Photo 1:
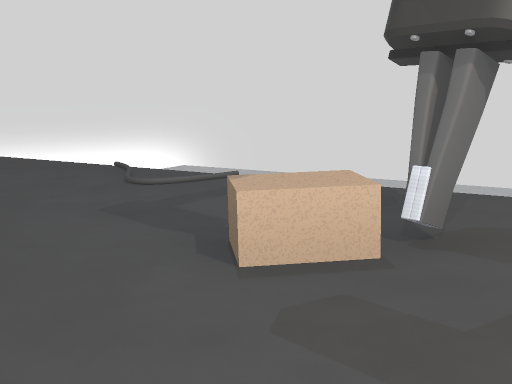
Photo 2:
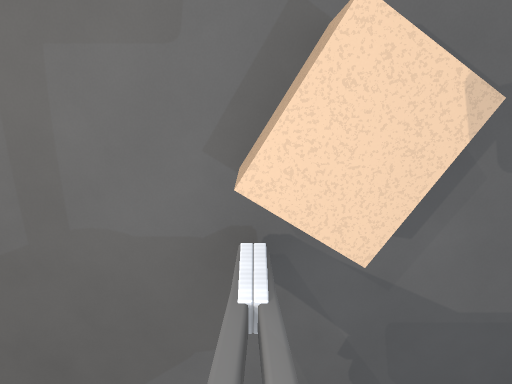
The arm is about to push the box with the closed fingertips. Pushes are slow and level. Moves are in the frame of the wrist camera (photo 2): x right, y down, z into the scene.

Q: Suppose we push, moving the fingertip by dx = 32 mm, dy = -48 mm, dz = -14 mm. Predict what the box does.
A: It slides along with almost no turn.

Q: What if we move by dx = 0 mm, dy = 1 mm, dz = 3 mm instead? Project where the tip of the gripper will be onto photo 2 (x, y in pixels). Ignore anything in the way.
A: (253, 260)

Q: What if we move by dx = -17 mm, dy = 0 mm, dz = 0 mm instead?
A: (217, 259)
